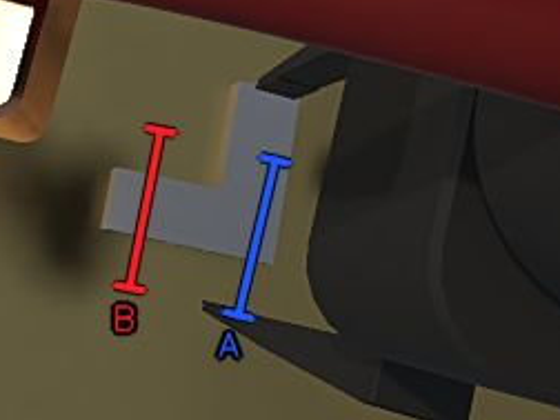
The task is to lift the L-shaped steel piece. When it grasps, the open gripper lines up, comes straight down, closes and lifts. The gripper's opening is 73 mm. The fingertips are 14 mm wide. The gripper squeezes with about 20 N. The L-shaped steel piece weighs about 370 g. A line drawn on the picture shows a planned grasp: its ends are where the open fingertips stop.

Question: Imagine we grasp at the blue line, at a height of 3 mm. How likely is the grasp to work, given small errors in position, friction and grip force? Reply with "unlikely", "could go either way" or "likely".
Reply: unlikely
